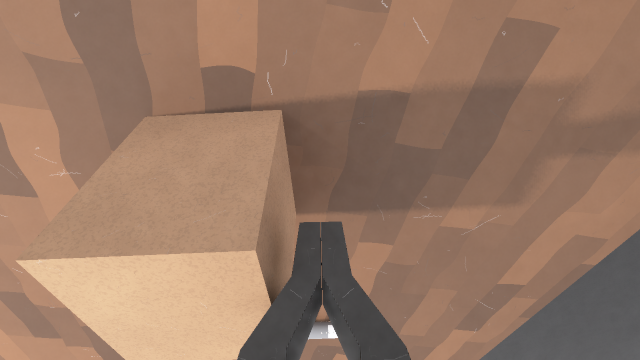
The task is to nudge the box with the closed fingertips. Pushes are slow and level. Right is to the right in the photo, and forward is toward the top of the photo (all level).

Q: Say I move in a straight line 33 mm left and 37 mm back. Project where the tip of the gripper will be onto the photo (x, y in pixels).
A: (258, 283)

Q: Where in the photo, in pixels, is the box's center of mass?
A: (210, 228)

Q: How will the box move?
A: It slides, and turns clockwise by about 25° (seen from above).
